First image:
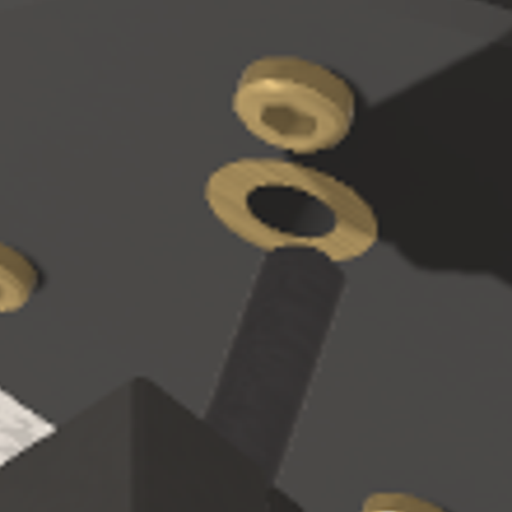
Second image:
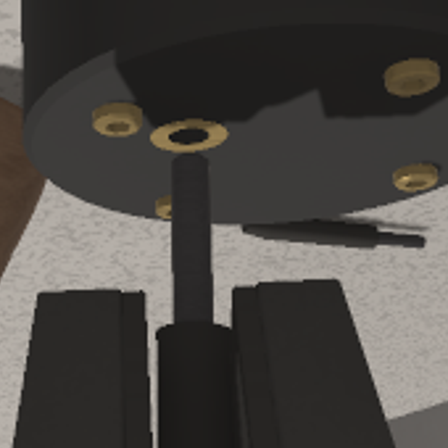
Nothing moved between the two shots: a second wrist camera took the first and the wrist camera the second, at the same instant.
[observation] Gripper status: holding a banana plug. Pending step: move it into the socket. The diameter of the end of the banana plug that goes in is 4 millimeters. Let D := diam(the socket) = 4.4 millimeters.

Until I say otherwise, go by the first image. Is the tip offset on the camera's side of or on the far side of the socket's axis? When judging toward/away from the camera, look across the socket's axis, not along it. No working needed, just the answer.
Camera's side
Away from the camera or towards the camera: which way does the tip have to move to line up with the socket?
Away
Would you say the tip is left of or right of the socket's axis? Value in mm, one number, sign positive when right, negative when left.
+1
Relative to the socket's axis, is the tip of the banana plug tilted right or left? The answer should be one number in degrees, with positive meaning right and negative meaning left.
+2
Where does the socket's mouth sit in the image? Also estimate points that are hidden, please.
[291, 210]
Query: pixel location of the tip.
[307, 262]
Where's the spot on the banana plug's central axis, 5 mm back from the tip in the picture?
[274, 354]
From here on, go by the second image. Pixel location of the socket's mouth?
[189, 136]
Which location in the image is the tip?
[190, 157]
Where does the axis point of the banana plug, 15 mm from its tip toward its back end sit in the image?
[192, 300]
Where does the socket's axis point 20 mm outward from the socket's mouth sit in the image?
[200, 322]
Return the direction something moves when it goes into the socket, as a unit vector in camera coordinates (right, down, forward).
[-0.04, -0.94, 0.34]
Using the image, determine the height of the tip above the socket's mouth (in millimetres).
3
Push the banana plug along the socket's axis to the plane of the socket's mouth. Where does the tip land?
[188, 127]
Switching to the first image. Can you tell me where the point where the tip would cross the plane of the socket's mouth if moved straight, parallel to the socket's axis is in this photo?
[327, 201]
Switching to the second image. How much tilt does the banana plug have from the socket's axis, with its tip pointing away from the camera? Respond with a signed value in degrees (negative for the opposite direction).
0
